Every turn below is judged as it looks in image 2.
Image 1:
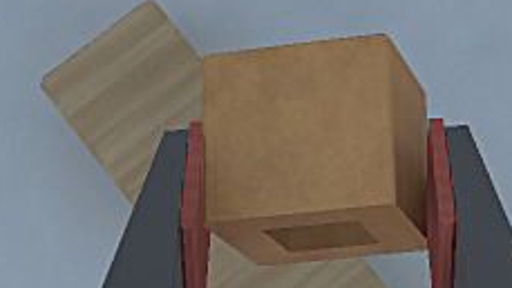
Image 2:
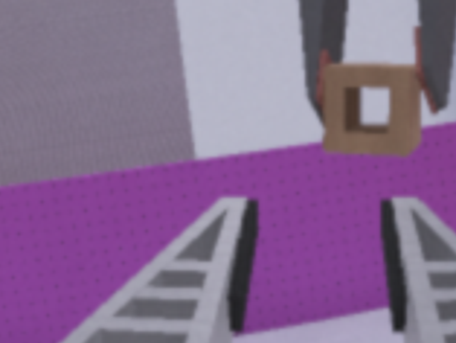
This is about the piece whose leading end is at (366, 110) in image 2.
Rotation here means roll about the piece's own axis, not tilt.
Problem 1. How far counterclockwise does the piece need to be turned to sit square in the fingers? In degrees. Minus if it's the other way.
+15
